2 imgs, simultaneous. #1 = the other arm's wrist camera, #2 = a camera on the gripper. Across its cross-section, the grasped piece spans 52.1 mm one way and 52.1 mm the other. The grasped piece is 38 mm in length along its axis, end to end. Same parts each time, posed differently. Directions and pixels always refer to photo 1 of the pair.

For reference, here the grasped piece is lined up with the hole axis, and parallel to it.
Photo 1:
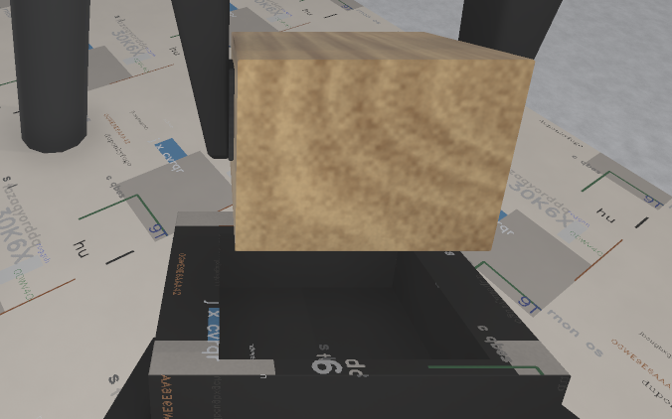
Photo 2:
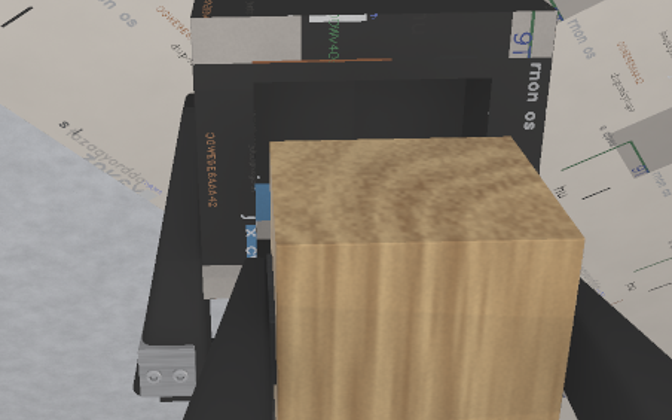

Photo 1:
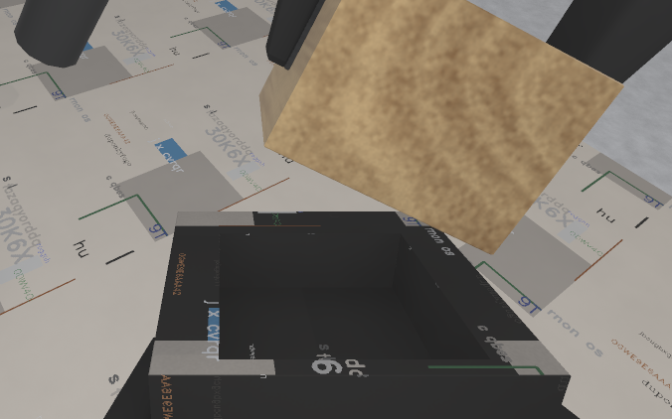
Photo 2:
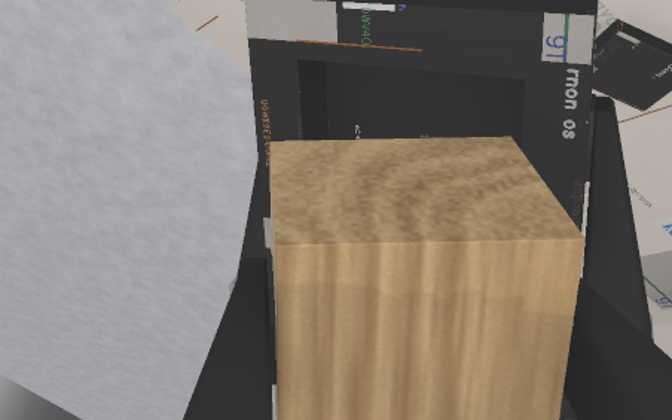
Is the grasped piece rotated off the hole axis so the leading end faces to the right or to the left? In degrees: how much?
24° left

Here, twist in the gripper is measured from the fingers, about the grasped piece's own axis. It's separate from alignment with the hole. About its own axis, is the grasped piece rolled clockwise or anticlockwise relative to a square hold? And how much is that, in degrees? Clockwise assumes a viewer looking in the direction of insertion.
0°

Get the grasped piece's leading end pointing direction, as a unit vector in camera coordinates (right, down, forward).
[-0.43, 0.84, 0.34]

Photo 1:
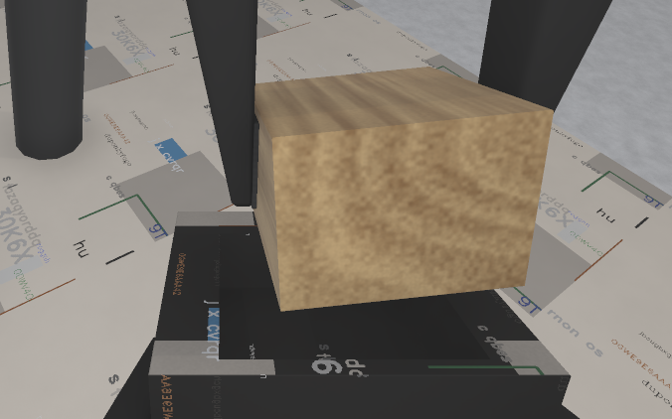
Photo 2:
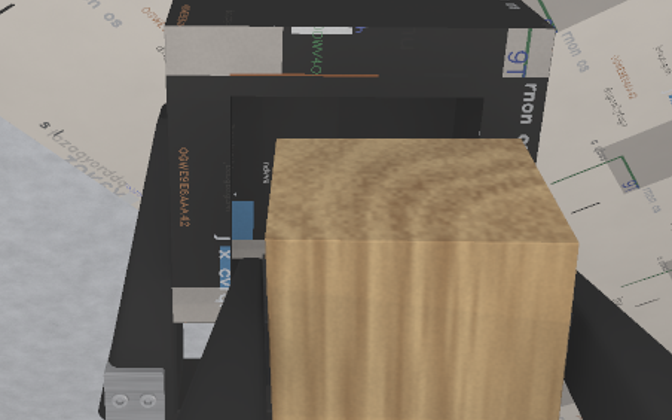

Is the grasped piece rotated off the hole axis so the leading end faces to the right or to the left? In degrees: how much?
5° right

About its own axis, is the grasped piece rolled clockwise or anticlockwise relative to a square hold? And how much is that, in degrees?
1° anticlockwise

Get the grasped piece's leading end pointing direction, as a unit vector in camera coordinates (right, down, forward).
[0.09, 0.92, 0.38]

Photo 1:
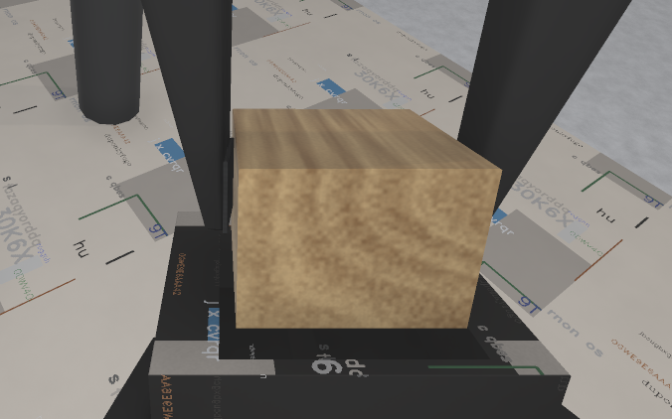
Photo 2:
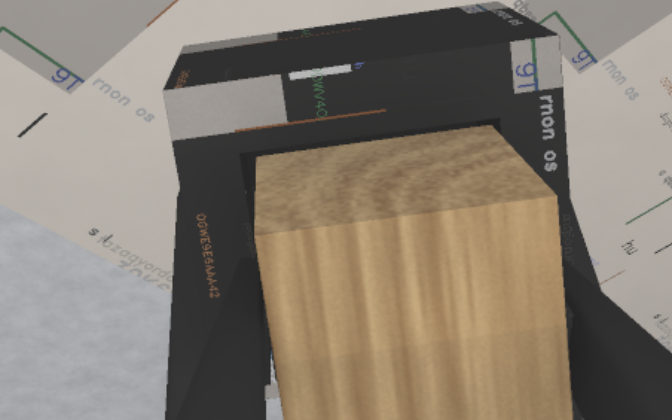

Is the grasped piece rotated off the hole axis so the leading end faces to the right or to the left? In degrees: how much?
0°

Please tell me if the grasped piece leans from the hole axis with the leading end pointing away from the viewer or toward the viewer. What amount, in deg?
0°

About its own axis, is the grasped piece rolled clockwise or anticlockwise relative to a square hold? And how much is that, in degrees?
7° anticlockwise

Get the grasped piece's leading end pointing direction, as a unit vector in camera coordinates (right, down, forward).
[0.00, 0.93, 0.37]

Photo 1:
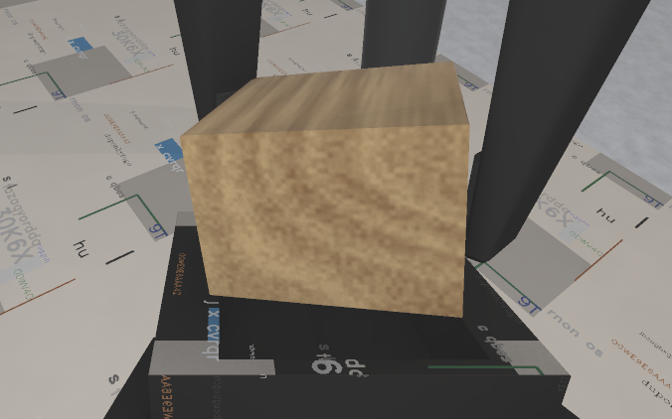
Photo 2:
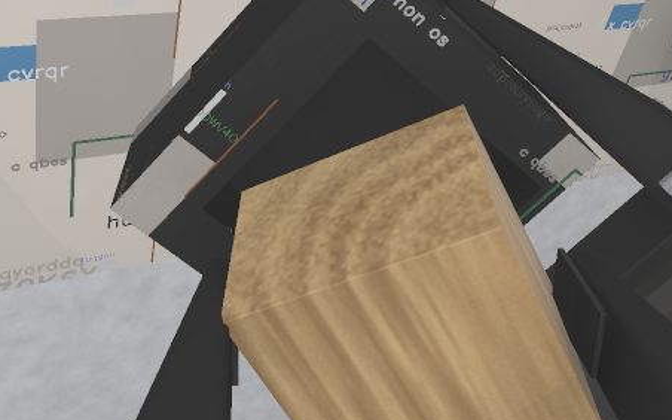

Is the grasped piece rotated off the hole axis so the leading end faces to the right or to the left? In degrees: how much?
8° right

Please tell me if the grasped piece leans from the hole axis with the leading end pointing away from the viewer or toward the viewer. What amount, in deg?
2° away

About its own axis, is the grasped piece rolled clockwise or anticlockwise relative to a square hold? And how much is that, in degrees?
28° anticlockwise

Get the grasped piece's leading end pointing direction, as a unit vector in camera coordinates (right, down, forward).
[0.15, 0.91, 0.38]

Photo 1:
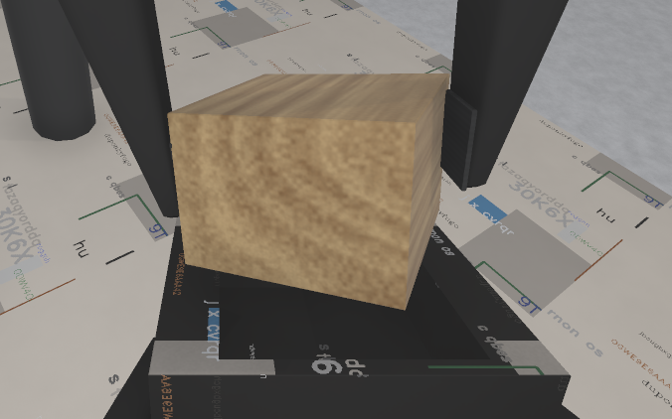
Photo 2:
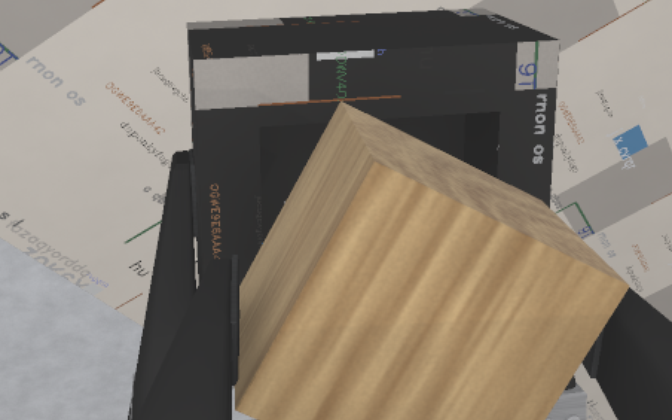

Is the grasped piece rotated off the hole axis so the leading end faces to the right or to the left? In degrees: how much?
5° right

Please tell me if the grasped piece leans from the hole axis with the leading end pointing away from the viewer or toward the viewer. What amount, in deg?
1° toward

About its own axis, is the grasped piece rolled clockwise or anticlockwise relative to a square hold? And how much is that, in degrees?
28° clockwise

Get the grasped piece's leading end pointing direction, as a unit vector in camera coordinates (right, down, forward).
[0.08, 0.93, 0.35]
